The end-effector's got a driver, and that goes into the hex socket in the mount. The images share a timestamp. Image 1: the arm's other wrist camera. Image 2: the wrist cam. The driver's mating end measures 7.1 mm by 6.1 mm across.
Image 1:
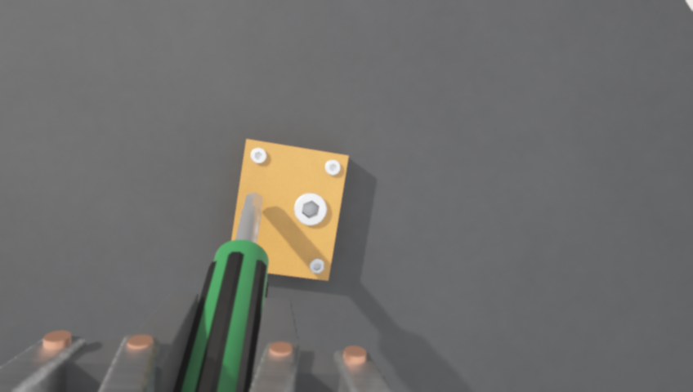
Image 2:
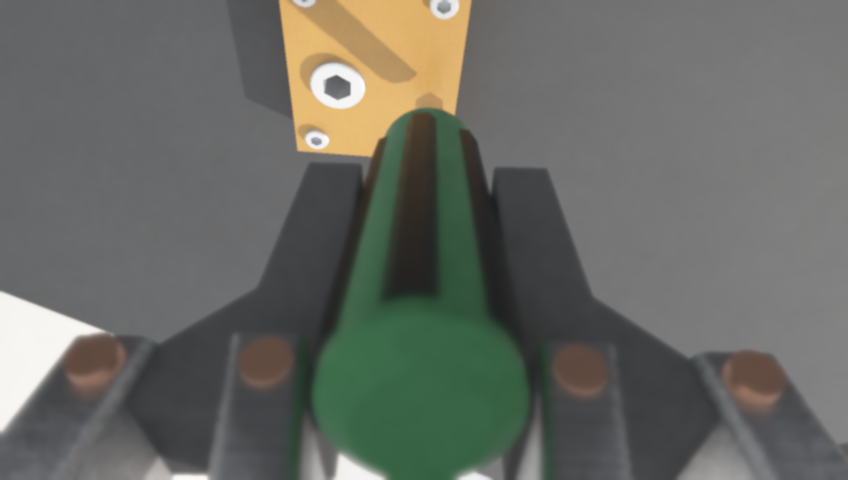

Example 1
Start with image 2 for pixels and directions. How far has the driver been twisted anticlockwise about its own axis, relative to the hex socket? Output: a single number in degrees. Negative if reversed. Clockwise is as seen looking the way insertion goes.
4

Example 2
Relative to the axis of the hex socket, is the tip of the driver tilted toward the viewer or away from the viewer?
away

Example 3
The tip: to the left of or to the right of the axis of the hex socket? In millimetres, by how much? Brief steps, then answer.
Tip at [429, 106], hex socket at [337, 87]
Gap along the axis ≈ 2.9 mm
Pushed straight in, it lands at [429, 99]
Its miss has a component of 93.0 px to the right
Scale that way ≈ 4.31 px/mm
Offset = 93.0 / 4.31 = 21.6 mm
Answer: 21.6 mm right

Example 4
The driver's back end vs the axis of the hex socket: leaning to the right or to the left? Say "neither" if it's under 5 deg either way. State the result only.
neither
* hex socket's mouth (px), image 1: [310, 209]
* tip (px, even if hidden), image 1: [254, 199]
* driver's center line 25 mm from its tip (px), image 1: [246, 238]
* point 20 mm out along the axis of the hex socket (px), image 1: [313, 216]
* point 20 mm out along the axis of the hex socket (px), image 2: [325, 146]
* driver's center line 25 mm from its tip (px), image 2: [428, 136]
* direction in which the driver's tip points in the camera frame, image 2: [0.02, -0.42, 0.91]
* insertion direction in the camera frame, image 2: [0.03, -0.77, 0.64]
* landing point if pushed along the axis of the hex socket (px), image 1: [255, 198]
